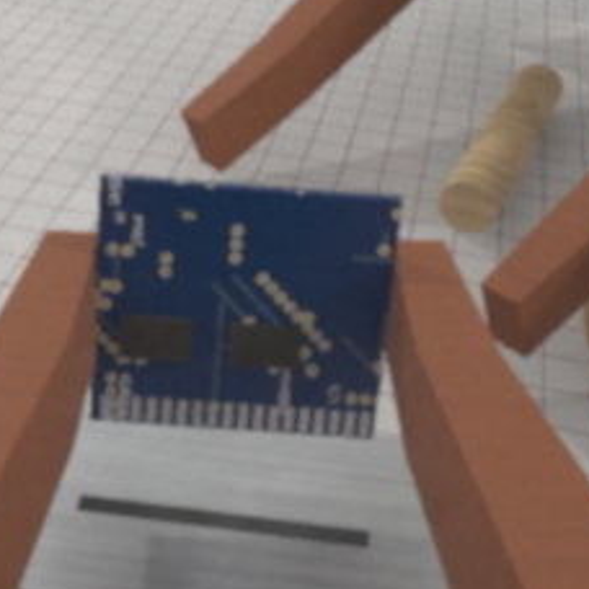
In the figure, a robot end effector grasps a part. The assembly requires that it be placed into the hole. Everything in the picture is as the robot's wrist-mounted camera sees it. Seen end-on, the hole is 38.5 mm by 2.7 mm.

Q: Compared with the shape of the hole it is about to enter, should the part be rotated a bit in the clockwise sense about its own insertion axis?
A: Yes

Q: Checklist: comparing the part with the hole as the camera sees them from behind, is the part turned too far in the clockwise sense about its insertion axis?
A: No

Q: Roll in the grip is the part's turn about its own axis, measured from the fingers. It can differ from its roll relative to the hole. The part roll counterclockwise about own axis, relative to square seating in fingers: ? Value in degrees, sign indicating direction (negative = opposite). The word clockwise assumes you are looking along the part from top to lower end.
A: +1

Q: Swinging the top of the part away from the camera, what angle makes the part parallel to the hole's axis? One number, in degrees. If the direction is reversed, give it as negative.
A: -14

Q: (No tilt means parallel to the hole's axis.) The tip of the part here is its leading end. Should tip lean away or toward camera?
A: away

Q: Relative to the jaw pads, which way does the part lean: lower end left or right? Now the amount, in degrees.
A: left, 3°

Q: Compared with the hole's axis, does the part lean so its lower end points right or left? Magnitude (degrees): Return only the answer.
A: left, 2°

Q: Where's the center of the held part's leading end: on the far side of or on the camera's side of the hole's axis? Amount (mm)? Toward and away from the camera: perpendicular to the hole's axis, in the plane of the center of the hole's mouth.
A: far side, 7 mm

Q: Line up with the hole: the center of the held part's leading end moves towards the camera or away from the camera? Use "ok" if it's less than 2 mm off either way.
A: towards

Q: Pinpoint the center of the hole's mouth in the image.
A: (222, 520)

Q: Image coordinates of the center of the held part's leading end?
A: (231, 427)

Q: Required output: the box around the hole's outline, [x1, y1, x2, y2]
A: [75, 494, 369, 548]

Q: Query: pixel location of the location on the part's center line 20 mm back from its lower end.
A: (243, 287)

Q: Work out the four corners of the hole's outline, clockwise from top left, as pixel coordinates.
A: (80, 494), (369, 531), (369, 548), (75, 510)

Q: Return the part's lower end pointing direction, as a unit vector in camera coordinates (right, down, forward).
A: [-0.08, 0.95, 0.29]

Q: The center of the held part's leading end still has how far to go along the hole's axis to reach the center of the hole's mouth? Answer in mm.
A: 9 mm

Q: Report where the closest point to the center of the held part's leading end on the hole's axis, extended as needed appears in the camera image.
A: (224, 469)

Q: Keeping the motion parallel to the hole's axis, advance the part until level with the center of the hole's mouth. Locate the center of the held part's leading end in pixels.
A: (229, 477)

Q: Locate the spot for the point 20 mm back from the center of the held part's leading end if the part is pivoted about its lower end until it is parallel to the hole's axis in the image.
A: (237, 308)

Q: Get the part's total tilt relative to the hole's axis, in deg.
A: 15°
